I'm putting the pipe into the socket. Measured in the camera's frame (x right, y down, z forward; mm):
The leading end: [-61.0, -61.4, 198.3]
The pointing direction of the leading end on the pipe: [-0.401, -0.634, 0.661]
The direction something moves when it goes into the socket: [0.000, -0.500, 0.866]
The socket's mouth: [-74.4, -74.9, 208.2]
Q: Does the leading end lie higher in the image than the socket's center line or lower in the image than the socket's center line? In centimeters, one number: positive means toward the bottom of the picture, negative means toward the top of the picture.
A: 0.7
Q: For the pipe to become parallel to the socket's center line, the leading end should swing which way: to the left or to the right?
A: Right
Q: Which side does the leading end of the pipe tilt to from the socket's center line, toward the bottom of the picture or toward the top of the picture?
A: Up
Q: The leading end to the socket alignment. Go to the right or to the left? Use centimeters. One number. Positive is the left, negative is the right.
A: 1.3
